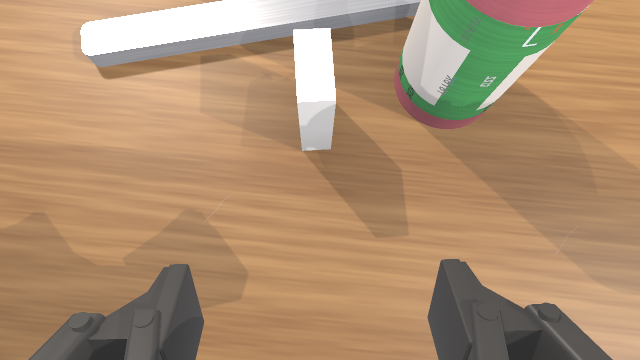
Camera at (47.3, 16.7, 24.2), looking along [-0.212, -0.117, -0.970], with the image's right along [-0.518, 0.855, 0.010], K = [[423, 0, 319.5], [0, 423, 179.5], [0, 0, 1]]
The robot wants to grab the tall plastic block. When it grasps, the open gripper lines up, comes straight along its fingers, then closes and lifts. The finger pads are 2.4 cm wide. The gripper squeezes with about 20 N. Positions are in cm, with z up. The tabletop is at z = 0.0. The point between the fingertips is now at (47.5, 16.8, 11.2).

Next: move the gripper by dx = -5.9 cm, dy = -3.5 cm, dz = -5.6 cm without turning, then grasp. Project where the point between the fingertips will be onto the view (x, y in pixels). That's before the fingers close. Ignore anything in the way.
(316, 137)

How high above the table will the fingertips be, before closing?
5.6 cm

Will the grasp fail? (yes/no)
yes

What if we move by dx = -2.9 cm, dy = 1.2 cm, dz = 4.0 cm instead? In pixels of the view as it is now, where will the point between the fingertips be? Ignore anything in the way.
(431, 204)

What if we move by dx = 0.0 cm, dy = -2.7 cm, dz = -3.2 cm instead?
(255, 252)

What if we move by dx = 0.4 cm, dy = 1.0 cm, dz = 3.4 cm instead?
(345, 333)

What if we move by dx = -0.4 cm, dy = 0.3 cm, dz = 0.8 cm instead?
(331, 286)
